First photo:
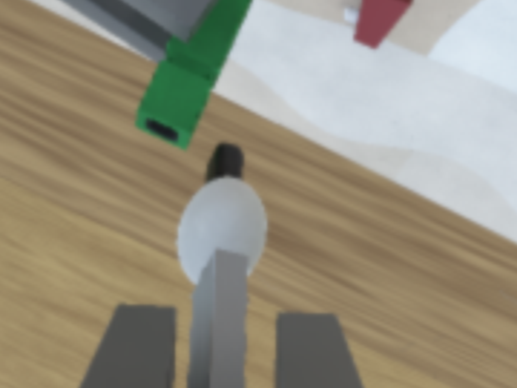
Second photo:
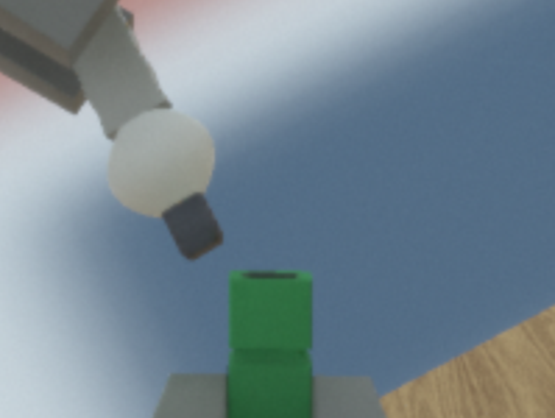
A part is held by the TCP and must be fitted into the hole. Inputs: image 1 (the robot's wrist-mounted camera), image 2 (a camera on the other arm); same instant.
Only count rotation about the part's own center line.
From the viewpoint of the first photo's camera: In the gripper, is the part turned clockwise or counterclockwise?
clockwise
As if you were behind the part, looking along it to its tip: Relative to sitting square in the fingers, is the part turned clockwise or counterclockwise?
clockwise
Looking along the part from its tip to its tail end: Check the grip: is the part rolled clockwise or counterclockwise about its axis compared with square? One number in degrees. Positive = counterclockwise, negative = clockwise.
17
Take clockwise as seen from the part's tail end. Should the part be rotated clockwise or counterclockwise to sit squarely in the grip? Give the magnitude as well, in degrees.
counterclockwise, 17°
